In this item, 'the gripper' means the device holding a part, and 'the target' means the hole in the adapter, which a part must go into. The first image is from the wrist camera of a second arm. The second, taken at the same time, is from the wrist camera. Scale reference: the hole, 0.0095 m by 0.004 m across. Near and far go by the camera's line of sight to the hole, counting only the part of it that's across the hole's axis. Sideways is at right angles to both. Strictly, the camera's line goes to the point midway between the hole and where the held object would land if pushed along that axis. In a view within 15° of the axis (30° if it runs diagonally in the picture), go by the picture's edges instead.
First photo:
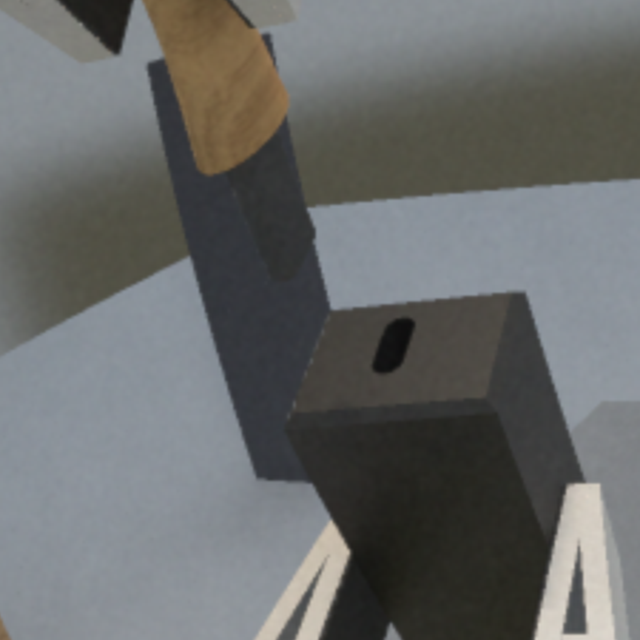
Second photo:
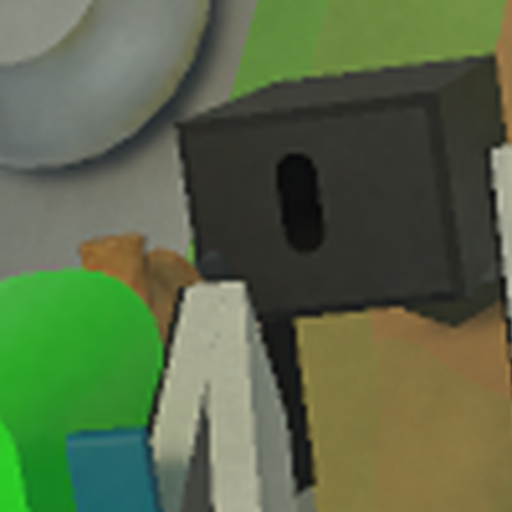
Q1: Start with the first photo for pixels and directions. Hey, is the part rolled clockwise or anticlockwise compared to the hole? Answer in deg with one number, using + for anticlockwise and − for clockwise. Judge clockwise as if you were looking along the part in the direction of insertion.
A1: -1
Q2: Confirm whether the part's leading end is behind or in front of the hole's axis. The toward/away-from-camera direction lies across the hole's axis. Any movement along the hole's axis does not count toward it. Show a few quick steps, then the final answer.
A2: The first photo: leading end at (294, 256), hole at (393, 345)
The second photo: leading end at (220, 303), hole at (300, 203)
Let g be the gap along the axis, d the offset away from the first photo's camera, and s the offset to the right in the first photo
s ≈ -6.4 mm
In the first photo it looks 12.4 mm out along the axis: 0.8 g + 0.6 d + 0.02 s = 12.4
In the second photo it looks 3.1 mm across the axis (down is positive): -1.0 d - 0.05 s = 3.1
Solving: g = 17.7 mm, d = -2.8 mm
So: In front
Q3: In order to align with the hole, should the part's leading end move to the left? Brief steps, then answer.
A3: Leading end at (294, 256), hole at (393, 345)
Gap along the axis ≈ 17.7 mm
Pushed straight in, it lands at (348, 382)
Its miss has a component of 56.1 px to the left
Scale that way ≈ 8.77 px/mm
Offset = 56.1 / 8.77 = 6.4 mm
So: No
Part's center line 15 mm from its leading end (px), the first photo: (244, 132)
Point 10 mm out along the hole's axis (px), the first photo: (366, 275)
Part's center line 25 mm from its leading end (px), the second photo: (137, 368)
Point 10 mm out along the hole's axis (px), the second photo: (276, 220)
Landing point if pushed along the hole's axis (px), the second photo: (266, 267)
